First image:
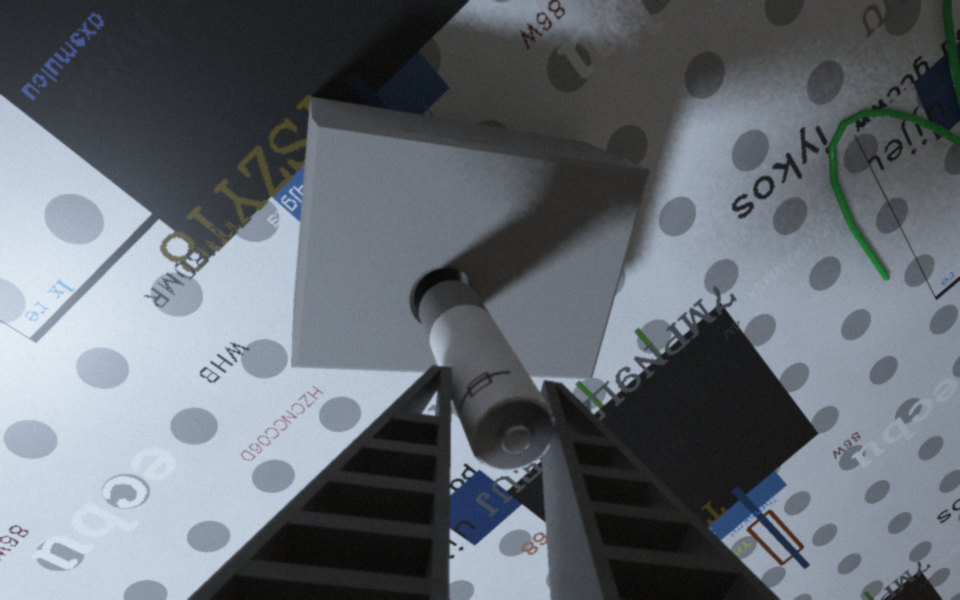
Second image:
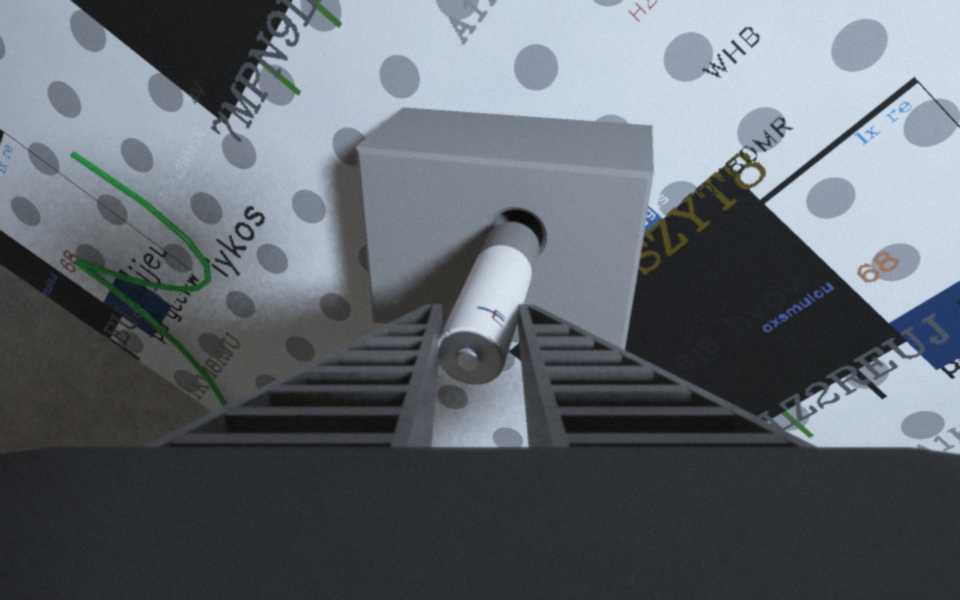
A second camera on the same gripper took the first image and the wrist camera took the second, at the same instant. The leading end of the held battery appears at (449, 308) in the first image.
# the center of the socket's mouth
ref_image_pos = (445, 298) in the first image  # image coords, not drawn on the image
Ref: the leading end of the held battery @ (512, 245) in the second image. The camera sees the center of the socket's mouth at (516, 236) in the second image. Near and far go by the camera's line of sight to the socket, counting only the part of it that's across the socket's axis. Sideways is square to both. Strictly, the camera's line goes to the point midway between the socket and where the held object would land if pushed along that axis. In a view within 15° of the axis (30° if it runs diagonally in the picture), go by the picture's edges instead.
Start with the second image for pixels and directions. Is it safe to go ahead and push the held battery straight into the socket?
Yes. It's lined up and straight, so slide it straight in.
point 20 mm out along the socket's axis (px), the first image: (464, 335)
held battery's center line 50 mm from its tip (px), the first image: (514, 436)
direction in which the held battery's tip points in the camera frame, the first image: [-0.25, -0.39, 0.89]
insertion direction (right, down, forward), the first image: [-0.25, -0.39, 0.89]
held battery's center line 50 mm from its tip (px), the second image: (469, 357)
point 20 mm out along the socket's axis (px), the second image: (502, 271)
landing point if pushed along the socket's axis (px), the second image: (516, 235)
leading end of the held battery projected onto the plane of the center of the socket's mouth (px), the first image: (444, 298)
